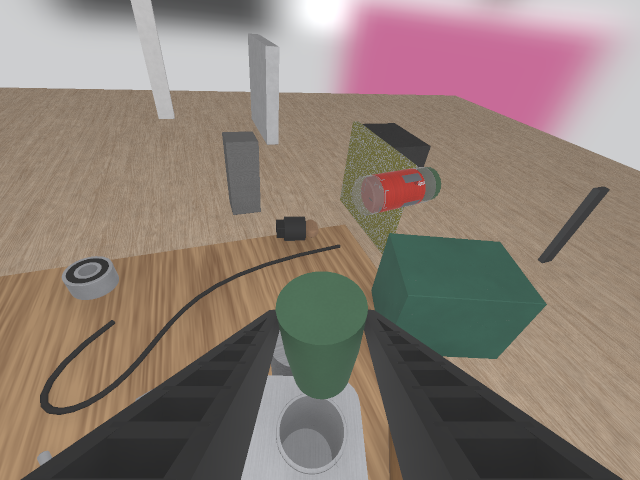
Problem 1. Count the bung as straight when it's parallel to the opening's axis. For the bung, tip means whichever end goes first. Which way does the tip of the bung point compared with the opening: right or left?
Right
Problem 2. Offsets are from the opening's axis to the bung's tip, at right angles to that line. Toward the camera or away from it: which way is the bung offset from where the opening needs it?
Away
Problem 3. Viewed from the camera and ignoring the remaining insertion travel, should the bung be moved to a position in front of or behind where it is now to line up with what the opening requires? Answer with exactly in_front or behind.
in_front
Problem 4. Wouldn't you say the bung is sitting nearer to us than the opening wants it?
No
